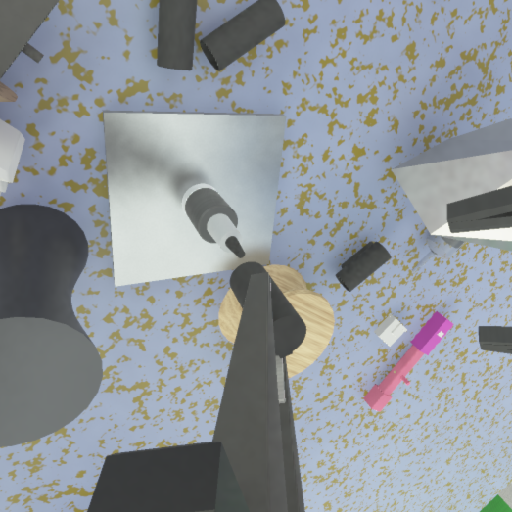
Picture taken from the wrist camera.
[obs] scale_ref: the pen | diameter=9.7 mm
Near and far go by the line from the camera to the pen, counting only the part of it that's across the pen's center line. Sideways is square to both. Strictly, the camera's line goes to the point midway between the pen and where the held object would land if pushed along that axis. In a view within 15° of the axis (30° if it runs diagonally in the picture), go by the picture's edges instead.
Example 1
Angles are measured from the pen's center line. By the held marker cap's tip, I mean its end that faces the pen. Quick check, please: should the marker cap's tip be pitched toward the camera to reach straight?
Yes
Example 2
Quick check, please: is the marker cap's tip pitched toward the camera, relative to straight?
No
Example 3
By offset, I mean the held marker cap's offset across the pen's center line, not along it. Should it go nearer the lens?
Yes
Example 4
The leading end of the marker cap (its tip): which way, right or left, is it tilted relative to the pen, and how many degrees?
Right, 2°
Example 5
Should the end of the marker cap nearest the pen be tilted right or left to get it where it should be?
left
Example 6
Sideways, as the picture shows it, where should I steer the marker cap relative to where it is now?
Further right
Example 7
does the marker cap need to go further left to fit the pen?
no
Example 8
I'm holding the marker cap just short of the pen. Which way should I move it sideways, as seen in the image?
Right.
